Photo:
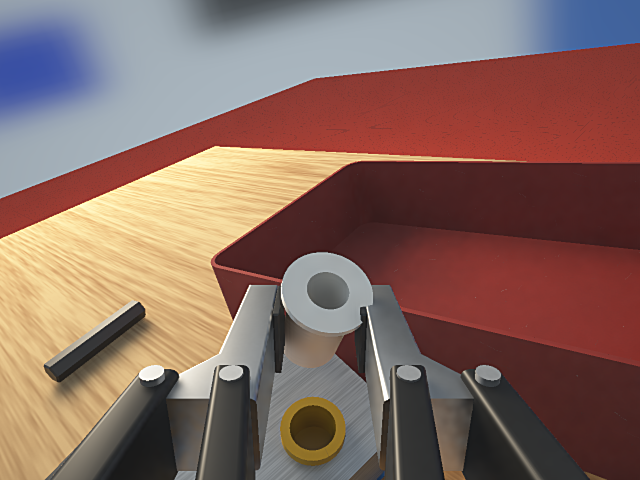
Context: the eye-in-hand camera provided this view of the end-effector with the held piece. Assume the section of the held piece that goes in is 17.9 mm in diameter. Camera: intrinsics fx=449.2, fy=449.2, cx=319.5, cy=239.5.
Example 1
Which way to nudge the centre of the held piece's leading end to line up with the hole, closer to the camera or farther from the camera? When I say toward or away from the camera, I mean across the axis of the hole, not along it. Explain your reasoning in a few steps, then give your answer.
Tip at [308, 340], hole at [312, 426]
Gap along the axis ≈ 55.5 mm
Pushed straight in, it lands at [311, 425]
Its miss has a component of 1.9 px farther from the camera
Scale that way ≈ 2.49 px/mm
Offset = 1.9 / 2.49 = 0.8 mm
Answer: Closer

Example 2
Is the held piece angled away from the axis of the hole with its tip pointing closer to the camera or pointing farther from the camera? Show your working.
Tip at [308, 340]
20 mm back along its center line: [320, 308]
If it were straight, that would be at [307, 297]
The difference has a component of 10.2 px closer to the camera
At about 2.77 px/mm, that's 10.2 / 2.77 = 3.7 mm
Its tail end leans asin(3.7 / 20) = 11° that way, so its tip points farther from the camera
Answer: Farther

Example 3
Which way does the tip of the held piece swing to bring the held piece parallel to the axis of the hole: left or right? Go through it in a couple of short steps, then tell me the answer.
Tip at [308, 340]
20 mm back along its center line: [320, 308]
If it were straight, that would be at [307, 297]
The difference has a component of 13.0 px right
At about 3.6 px/mm, that's 13.0 / 3.6 = 3.6 mm
Its tail end leans asin(3.6 / 20) = 10° that way, so its tip points left
Answer: Right
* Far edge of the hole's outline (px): [312, 405]
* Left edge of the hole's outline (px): [289, 427]
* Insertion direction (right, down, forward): [0.00, 0.75, 0.66]
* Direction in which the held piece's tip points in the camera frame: [-0.19, 0.61, 0.77]
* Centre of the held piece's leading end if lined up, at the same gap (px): [311, 342]
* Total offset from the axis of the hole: 1.0 mm
